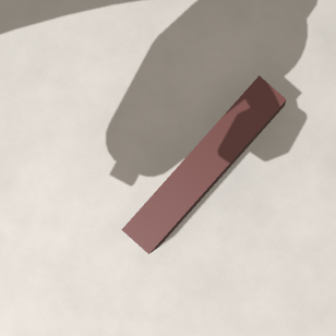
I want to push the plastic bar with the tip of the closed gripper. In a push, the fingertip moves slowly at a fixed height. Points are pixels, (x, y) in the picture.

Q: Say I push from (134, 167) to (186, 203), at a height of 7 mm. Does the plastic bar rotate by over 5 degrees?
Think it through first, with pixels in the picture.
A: In the picture, it goes mostly right.
The center of mass is at (206, 164).
The push's line passes below the center of mass.
Pushing right, below the center of mass, turns it counterclockwise.
Answer: Yes.
